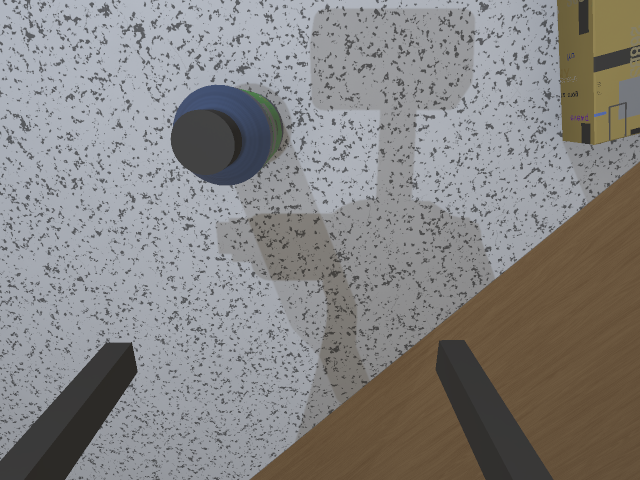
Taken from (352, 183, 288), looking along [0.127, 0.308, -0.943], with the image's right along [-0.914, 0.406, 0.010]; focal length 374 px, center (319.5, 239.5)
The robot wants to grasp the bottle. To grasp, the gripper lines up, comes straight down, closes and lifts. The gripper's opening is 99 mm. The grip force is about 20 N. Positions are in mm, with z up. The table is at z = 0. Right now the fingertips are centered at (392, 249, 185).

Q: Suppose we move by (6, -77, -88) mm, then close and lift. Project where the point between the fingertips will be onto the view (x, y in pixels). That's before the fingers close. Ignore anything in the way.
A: (220, 127)

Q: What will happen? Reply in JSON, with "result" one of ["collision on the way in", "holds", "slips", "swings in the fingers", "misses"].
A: {"result": "holds"}

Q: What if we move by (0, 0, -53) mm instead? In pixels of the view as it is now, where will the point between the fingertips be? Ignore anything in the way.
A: (295, 284)

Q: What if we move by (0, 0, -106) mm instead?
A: (299, 244)

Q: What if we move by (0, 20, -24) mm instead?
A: (312, 357)
